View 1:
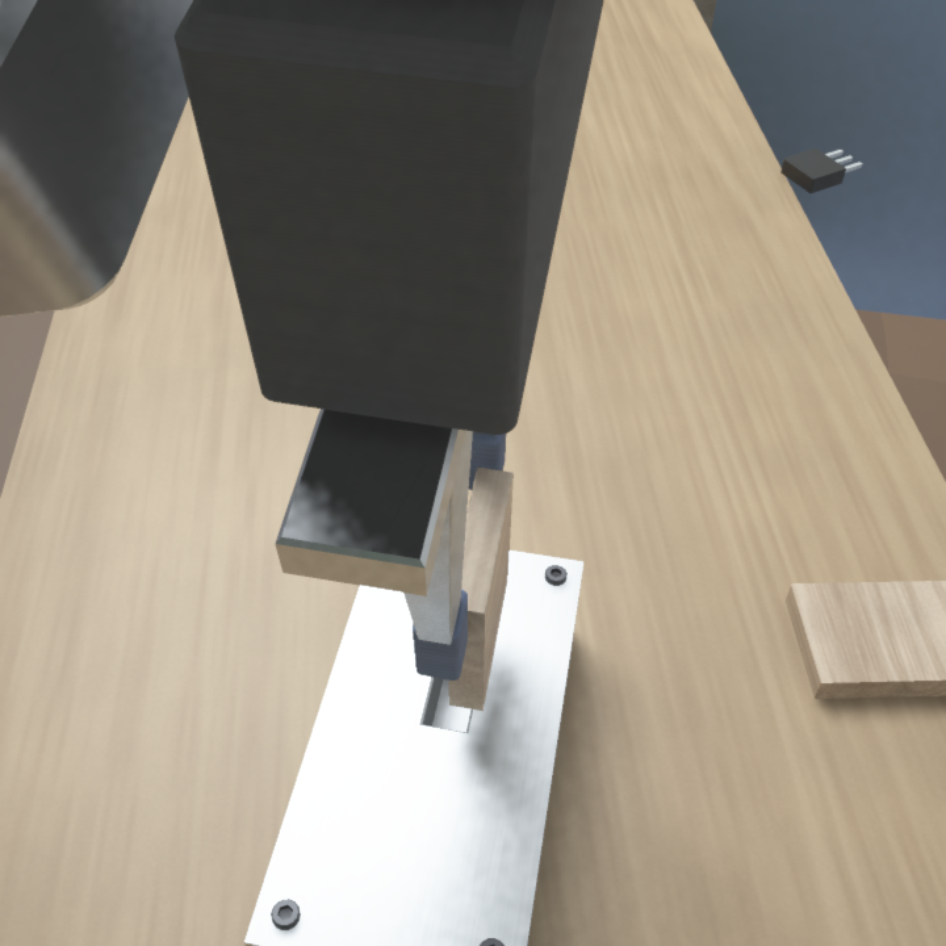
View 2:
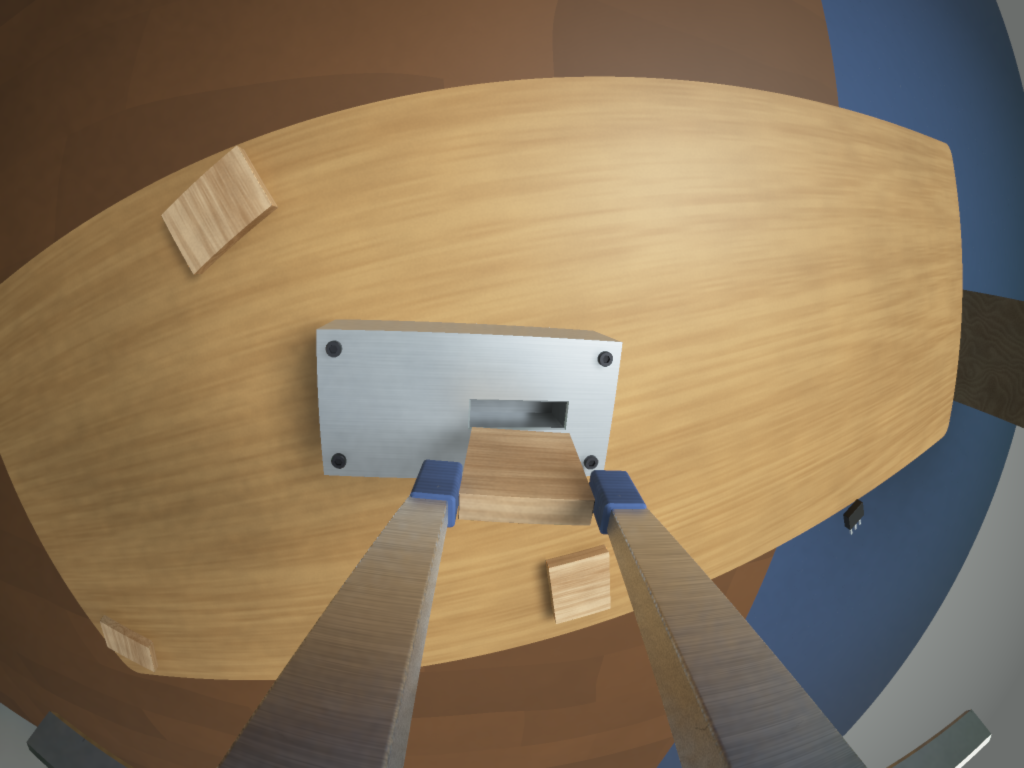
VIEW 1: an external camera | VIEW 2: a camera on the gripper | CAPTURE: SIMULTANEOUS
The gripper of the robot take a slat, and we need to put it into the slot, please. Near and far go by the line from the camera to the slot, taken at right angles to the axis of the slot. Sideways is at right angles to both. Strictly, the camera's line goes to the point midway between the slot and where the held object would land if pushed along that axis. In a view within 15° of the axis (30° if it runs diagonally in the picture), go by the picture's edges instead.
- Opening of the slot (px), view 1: [458, 662]
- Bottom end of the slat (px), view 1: [479, 641]
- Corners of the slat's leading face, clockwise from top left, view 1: [476, 577], [507, 582], [483, 711], [449, 705]
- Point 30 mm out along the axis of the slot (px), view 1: [460, 568]
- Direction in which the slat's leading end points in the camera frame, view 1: [0.00, 0.57, 0.82]
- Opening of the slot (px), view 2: [519, 415]
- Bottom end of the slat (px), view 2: [520, 440]
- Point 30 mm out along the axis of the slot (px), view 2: [542, 454]
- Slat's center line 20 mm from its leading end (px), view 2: [522, 471]
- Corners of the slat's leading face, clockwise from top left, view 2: [472, 426], [569, 432], [566, 453], [471, 447]
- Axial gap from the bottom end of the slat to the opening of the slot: 10.2 mm
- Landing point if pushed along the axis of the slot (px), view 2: [513, 427]
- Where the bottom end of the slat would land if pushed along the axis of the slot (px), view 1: [478, 671]
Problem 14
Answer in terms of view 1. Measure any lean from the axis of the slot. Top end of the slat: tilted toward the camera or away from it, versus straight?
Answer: Toward
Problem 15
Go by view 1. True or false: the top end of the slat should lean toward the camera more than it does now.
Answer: False
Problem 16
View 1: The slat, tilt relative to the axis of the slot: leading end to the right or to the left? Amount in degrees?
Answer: Right, 1°
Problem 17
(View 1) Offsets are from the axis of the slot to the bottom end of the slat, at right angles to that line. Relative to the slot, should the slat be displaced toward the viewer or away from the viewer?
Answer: Away from the viewer
